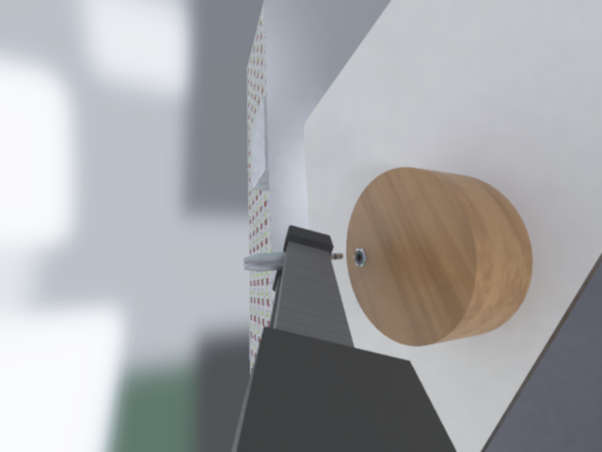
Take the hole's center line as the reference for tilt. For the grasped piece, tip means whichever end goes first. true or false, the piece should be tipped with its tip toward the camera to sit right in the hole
false
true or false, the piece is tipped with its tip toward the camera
true
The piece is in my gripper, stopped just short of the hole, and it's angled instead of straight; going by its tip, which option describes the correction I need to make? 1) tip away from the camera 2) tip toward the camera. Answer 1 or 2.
1
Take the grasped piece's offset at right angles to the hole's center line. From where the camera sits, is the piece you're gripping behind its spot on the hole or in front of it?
Behind
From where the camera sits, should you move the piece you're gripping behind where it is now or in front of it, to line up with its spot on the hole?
In front
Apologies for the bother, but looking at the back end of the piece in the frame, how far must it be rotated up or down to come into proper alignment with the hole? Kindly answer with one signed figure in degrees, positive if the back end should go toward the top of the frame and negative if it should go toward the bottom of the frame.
+3°
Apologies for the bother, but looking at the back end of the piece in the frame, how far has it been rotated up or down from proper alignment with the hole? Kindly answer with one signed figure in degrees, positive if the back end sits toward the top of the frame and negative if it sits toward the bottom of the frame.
-3°
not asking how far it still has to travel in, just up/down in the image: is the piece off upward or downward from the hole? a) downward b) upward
b
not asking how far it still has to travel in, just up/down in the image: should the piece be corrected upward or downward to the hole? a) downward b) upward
a
